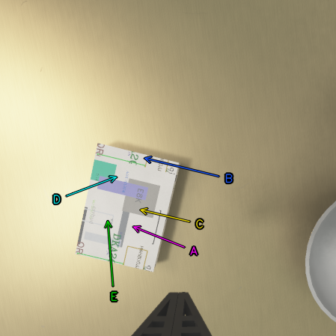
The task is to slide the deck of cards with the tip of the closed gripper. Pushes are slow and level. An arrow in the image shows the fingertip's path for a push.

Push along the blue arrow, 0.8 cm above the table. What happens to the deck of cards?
It slides, and turns counterclockwise by about 30° (seen from above).

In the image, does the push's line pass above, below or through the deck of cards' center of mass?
Above it

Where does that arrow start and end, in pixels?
From [218, 176] to [144, 158]
